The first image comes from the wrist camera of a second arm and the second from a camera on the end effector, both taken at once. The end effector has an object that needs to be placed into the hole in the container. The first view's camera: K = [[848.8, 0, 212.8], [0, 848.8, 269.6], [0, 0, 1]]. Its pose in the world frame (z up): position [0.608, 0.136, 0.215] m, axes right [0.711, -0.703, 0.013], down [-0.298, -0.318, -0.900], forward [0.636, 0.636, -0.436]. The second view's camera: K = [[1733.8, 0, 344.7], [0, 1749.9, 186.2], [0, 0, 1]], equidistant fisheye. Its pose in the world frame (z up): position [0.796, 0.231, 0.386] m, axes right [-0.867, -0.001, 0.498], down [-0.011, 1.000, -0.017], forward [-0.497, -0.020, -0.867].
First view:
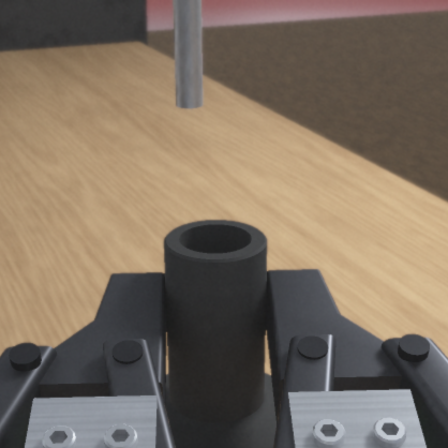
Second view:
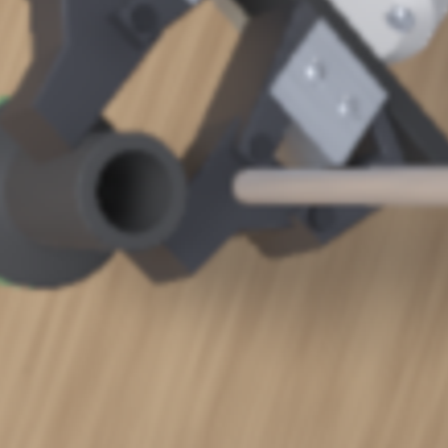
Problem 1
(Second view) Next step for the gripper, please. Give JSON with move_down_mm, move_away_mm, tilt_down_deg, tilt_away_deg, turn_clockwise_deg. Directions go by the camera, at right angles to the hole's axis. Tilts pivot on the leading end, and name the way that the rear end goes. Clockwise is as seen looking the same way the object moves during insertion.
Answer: {"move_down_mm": 0.7, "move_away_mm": -5.9, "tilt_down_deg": 0, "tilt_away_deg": 0, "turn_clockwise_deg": 0}
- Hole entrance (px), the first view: [215, 238]
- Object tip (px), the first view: [189, 105]
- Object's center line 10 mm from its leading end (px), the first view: [187, 36]
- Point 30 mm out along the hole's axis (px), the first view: [213, 55]
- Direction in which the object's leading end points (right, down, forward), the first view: [0.01, 0.90, 0.44]
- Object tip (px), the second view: [247, 186]
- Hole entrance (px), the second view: [134, 191]
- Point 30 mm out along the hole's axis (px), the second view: [229, 192]
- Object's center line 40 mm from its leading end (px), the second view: [413, 186]
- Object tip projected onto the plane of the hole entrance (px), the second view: [171, 186]
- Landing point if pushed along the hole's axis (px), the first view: [192, 250]
